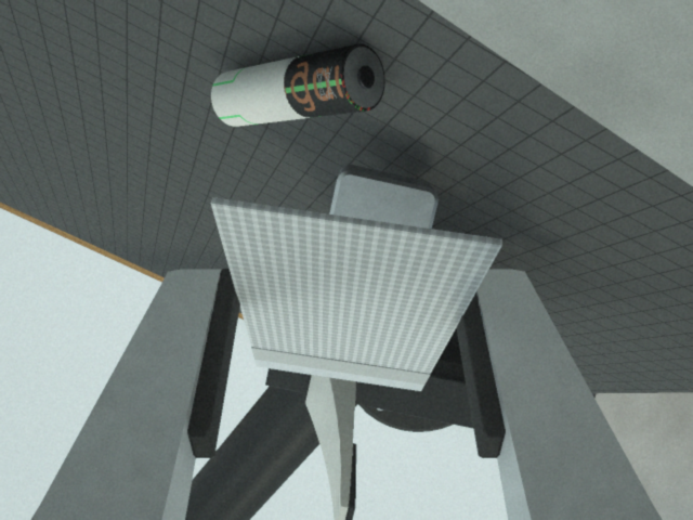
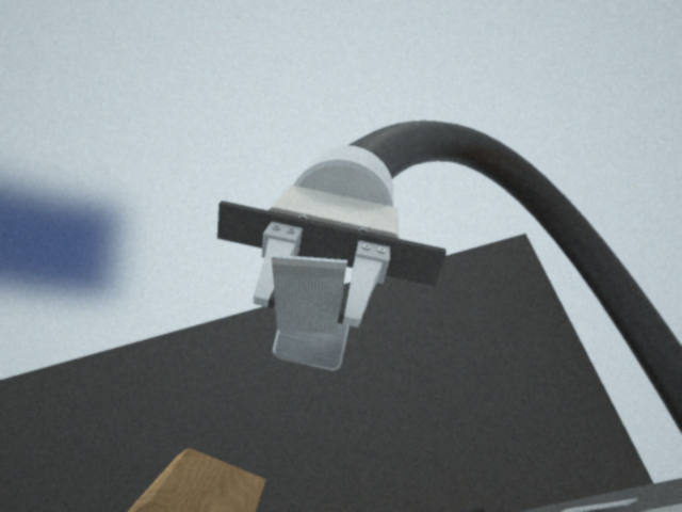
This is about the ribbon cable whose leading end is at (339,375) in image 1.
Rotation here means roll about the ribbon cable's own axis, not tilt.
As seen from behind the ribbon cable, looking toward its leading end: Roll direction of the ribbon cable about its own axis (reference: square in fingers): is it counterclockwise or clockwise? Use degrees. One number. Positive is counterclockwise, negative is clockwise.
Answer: -8

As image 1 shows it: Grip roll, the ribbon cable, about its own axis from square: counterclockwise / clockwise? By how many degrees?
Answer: Clockwise, 8 degrees

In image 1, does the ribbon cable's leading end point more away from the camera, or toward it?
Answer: Away

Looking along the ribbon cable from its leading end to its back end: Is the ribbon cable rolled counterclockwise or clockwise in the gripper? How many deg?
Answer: Counterclockwise, 8 degrees
